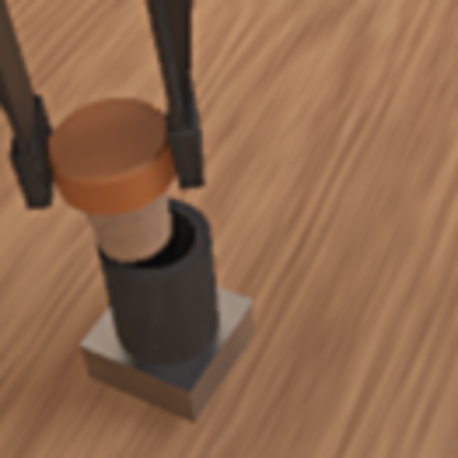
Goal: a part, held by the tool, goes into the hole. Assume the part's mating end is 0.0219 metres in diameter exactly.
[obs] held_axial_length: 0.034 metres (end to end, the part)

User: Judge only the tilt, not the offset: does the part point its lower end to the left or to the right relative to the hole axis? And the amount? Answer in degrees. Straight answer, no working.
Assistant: right, 4°

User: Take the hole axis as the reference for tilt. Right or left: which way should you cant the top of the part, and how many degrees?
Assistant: Right, 4 degrees

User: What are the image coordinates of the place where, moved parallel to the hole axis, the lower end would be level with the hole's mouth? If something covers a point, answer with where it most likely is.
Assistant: (136, 247)

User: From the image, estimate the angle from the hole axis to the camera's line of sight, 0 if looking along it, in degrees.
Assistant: 44°

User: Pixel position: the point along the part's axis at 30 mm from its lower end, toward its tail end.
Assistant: (110, 146)

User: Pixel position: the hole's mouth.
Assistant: (153, 237)

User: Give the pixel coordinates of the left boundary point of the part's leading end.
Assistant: (98, 240)

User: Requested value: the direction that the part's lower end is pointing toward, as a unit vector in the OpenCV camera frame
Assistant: [0.15, 0.70, 0.70]

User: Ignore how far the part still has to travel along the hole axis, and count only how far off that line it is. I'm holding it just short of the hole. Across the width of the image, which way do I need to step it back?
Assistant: To the right.

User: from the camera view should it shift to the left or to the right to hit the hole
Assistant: to the right

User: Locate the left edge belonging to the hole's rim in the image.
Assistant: (111, 244)

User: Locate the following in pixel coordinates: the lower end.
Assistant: (133, 232)

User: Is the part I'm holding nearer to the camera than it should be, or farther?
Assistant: It's nearer than it should be.

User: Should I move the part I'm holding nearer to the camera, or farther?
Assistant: I should move it farther.
